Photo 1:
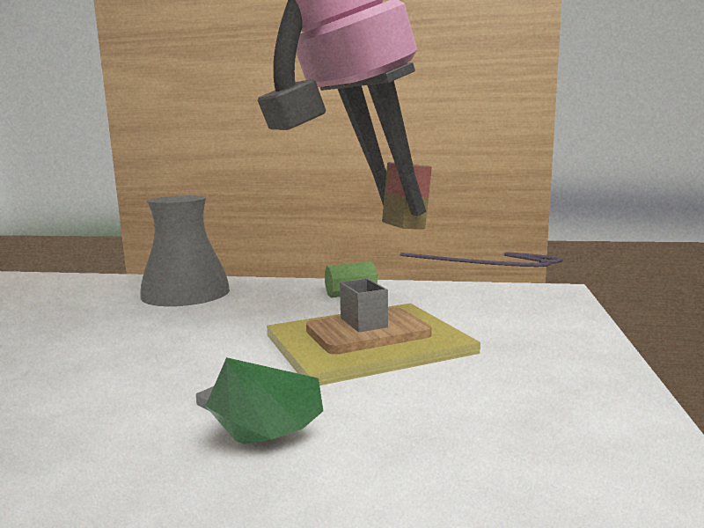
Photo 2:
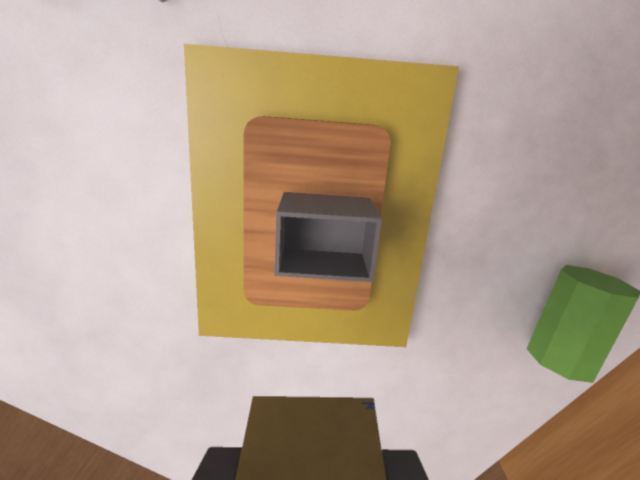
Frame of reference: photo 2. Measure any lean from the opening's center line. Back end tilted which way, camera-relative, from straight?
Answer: Away from the camera.

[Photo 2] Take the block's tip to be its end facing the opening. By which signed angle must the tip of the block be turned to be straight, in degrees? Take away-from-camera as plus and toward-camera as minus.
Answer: +6.2°

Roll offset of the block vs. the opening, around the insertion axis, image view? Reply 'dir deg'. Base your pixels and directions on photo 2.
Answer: ccw 3.5

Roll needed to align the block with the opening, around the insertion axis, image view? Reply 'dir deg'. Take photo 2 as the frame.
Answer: cw 3.5

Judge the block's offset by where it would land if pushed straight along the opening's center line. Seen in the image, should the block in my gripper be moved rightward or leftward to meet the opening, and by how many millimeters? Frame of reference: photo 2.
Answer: Rightward, 5.2 mm

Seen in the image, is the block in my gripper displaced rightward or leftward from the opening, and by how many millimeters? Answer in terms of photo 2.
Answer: Leftward, 5.2 mm

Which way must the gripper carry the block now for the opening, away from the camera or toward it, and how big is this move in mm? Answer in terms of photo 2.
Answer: Toward the camera, 33.2 mm.
